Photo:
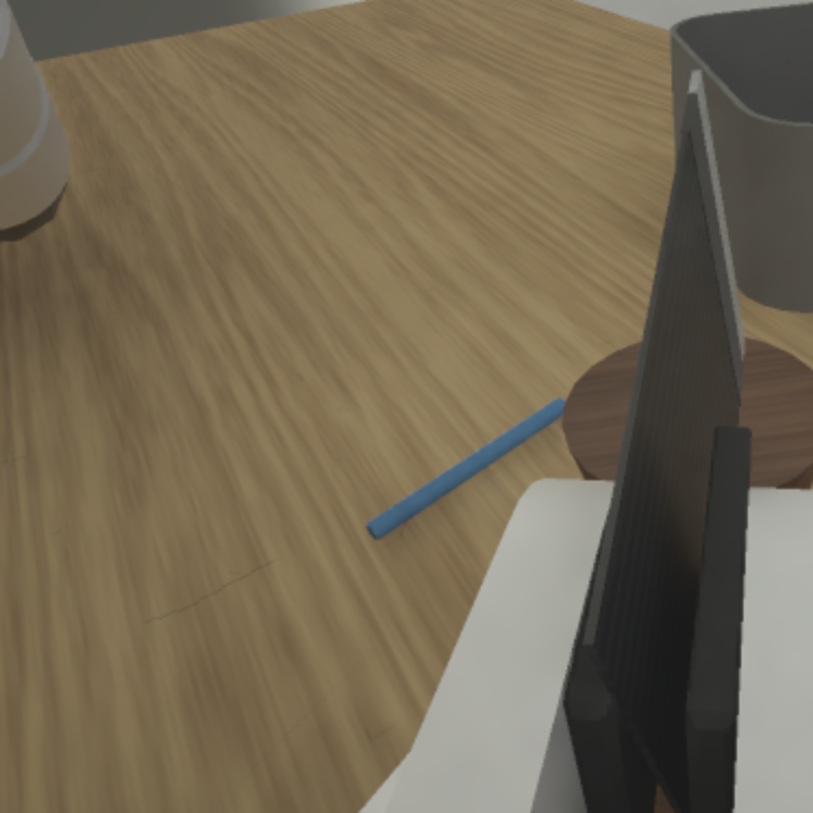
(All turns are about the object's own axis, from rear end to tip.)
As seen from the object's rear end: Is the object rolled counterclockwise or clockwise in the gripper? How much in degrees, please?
counterclockwise, 8.0°
